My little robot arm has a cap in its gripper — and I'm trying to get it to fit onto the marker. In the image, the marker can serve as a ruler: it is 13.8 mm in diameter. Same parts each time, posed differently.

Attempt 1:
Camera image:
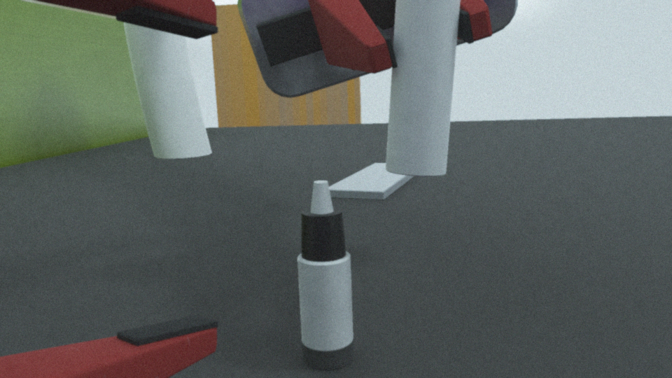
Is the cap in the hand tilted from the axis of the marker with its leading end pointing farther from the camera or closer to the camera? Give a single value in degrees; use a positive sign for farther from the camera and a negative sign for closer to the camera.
-1
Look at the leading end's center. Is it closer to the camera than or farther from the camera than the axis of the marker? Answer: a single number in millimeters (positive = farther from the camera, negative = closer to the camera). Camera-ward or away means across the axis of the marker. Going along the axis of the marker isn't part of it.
5
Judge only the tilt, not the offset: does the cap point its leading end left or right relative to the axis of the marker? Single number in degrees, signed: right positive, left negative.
-5
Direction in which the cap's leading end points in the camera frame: [-0.05, 0.98, 0.18]

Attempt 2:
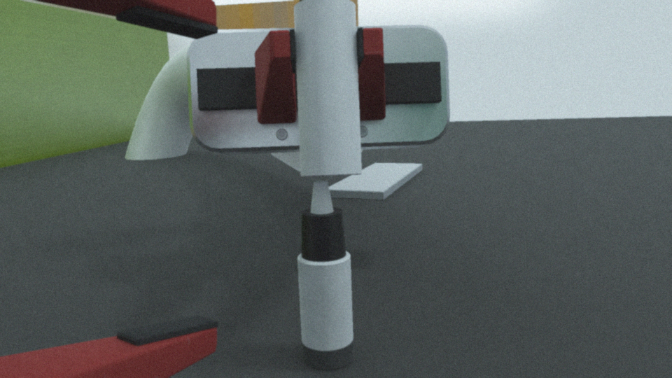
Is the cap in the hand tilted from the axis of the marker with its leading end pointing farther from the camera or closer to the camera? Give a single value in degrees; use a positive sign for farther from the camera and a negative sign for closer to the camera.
-10
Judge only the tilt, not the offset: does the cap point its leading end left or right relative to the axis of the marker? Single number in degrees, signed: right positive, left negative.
0
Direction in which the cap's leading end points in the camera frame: [0.04, 1.00, 0.02]
